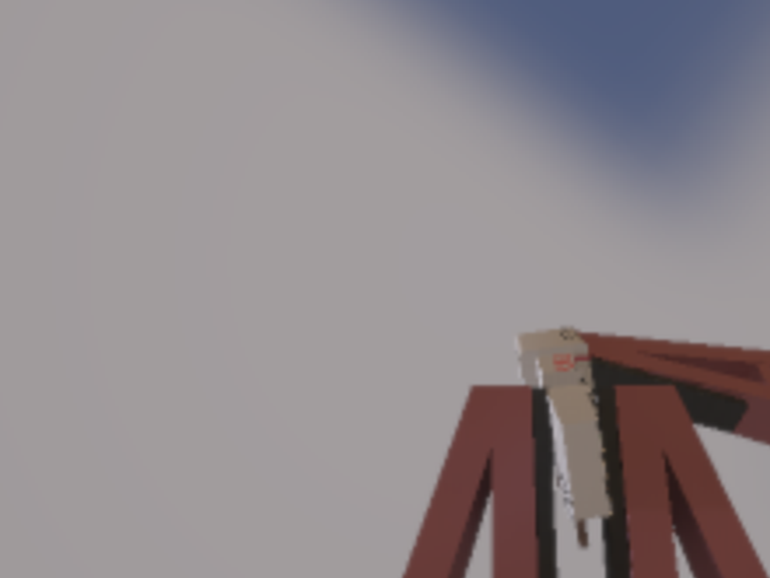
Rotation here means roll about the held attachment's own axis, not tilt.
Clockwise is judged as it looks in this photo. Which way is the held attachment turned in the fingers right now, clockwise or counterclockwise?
Counterclockwise
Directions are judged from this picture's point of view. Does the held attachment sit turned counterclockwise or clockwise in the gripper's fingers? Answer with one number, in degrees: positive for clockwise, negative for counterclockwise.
-8
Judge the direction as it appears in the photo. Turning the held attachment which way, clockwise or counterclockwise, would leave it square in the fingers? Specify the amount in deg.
Clockwise, 8°
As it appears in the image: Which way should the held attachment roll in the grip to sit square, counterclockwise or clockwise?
Clockwise
